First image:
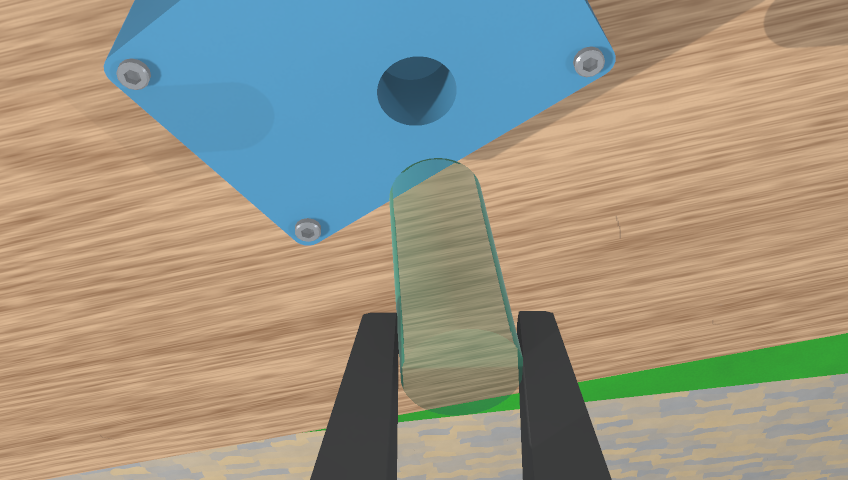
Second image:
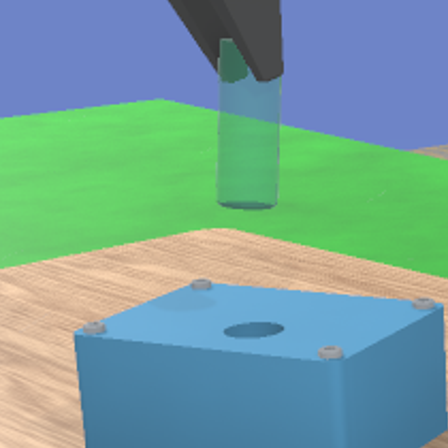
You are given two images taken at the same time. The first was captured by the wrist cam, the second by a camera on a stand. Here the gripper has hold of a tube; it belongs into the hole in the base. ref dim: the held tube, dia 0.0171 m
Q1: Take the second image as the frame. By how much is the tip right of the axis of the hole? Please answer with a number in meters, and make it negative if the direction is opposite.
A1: 0.0006

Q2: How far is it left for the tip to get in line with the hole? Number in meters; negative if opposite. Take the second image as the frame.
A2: 0.0006

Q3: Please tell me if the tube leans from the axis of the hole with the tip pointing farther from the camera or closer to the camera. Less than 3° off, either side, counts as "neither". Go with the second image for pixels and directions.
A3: neither

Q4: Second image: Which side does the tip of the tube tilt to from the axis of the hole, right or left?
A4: left

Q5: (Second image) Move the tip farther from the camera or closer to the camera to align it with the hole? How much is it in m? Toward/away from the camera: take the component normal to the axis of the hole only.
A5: 0.0010 m farther
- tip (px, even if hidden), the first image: (435,195)
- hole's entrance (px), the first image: (416,92)
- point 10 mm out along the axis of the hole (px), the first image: (419,117)
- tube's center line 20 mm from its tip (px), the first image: (445,262)
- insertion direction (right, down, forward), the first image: [-0.07, -0.68, 0.73]
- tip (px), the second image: (246,205)
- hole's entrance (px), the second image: (253,330)
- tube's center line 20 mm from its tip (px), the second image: (248,132)
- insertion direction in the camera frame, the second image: [0.04, 0.94, 0.34]
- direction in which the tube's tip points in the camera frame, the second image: [-0.05, 0.96, 0.29]
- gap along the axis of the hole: 0.0361 m
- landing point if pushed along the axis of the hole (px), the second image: (256,330)
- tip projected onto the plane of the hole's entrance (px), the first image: (421,91)

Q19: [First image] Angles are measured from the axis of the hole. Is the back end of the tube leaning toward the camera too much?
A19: Yes

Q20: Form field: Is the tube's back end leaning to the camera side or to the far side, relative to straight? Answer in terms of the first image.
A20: The back end leans 6° to the camera side.
